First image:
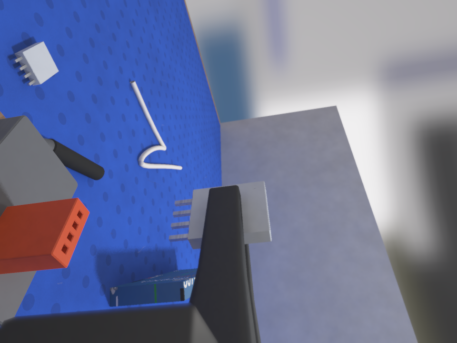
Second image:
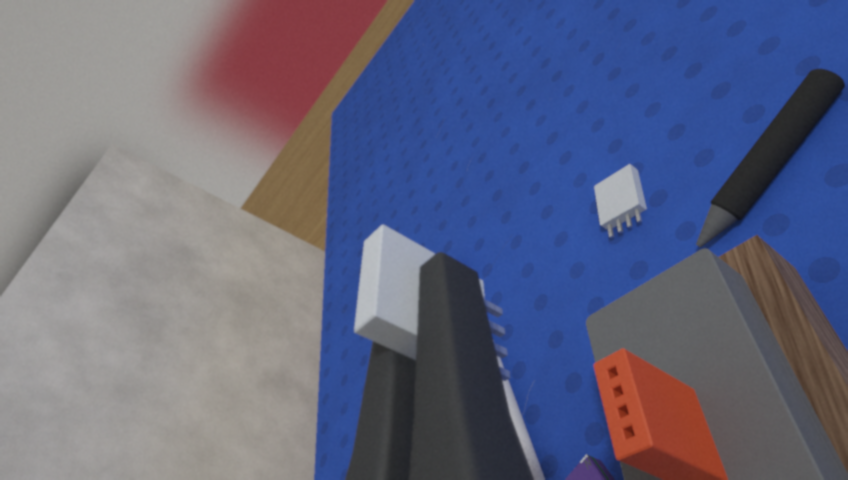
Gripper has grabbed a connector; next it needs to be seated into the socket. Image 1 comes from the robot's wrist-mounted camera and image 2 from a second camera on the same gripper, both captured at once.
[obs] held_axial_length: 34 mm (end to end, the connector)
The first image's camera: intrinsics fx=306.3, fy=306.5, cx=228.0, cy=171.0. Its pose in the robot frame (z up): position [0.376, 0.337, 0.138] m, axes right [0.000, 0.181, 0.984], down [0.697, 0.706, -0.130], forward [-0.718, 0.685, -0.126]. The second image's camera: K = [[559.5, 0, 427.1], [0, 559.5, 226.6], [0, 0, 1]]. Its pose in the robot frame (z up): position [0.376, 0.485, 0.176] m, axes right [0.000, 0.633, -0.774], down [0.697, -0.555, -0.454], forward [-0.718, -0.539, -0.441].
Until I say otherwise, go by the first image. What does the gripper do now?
It's lined up and straight, so push it straight in.
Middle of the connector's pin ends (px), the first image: [172, 220]
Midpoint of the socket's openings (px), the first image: [73, 230]
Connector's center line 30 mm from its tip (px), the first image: [257, 210]
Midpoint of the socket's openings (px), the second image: [619, 400]
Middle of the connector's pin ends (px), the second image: [503, 343]
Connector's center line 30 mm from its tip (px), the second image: [385, 283]
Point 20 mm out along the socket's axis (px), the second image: [562, 372]
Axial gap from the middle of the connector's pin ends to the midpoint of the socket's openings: 3.8 cm
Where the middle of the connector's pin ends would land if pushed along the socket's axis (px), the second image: [620, 402]
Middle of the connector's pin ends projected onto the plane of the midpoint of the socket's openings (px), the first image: [72, 231]
